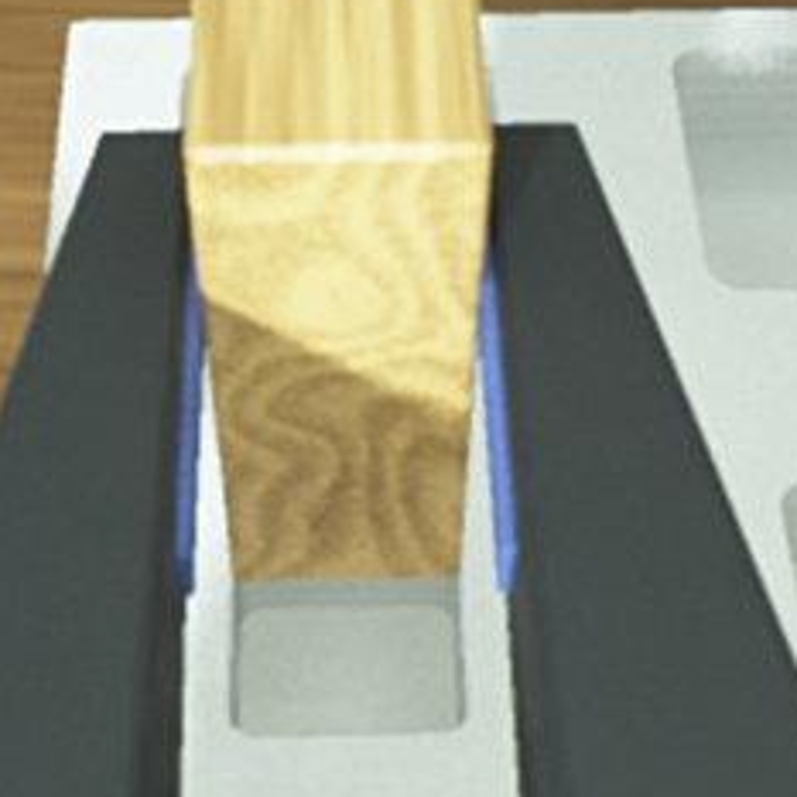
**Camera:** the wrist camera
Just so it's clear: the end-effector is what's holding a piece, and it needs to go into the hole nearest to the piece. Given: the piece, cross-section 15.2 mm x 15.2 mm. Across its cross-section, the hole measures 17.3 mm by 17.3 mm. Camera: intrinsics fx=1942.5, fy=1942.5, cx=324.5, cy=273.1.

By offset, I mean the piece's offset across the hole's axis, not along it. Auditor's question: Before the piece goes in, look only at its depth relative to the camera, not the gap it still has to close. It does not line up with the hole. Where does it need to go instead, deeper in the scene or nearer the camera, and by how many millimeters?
Nearer the camera, 0.8 mm
